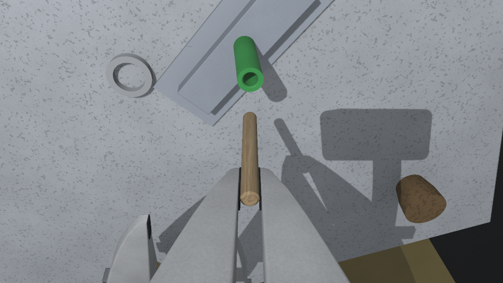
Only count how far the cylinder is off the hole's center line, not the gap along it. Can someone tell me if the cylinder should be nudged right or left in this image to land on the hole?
It should be nudged right.
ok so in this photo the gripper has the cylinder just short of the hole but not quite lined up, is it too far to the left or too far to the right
too far to the left
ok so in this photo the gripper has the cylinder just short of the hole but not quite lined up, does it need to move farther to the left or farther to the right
farther to the right
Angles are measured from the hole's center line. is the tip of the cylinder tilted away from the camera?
yes
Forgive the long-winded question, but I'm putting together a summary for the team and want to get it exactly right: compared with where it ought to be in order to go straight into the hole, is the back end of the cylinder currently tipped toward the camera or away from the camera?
Toward
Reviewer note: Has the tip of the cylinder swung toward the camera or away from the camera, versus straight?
The tip has swung 5° away from the camera.
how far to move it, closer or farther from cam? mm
closer, 16.1 mm
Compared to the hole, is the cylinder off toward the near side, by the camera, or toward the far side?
Toward the far side, 16.1 mm.
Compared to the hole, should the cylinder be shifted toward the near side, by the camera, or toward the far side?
Toward the near side, 16.1 mm.
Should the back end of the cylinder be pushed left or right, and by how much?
Right, 4°
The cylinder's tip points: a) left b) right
b
